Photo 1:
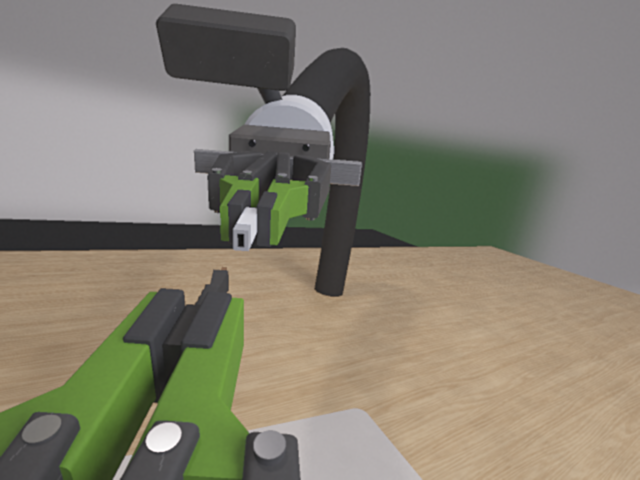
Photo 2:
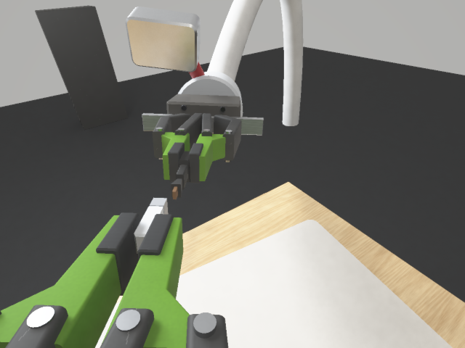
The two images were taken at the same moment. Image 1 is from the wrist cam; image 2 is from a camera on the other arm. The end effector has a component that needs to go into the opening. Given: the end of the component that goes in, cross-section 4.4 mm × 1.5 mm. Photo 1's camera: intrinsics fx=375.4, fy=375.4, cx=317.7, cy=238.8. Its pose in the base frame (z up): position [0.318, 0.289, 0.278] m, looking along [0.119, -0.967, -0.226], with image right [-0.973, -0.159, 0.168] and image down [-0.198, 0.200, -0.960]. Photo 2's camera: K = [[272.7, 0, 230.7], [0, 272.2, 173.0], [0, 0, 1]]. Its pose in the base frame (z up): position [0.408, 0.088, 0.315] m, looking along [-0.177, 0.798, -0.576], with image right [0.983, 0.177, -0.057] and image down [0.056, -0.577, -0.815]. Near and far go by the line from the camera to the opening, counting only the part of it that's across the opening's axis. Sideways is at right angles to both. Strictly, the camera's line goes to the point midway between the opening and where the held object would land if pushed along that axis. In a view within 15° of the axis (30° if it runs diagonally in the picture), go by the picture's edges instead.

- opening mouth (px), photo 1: [240, 240]
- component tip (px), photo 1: [224, 272]
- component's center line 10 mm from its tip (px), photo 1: [216, 289]
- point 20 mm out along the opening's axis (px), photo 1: [227, 267]
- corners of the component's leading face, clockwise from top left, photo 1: [222, 266], [227, 266], [227, 278], [222, 278]
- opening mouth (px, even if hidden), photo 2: [161, 206]
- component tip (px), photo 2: [174, 195]
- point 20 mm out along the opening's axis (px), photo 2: [171, 184]
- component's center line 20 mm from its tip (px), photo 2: [181, 177]
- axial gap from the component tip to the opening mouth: 16.6 mm
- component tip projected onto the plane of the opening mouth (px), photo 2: [166, 215]
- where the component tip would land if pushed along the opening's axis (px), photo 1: [236, 250]

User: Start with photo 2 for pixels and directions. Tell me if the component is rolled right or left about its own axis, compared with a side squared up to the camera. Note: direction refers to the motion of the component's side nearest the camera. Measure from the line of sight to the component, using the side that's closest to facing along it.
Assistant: left

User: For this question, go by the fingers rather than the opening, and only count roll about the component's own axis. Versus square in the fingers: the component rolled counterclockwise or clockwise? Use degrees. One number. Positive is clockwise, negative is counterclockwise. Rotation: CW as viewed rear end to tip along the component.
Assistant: 0.0

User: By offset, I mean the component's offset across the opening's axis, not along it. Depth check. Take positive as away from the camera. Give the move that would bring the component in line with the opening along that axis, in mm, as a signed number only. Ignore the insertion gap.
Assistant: -2.9

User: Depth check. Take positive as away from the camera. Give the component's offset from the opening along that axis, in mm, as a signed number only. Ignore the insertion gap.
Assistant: +2.9
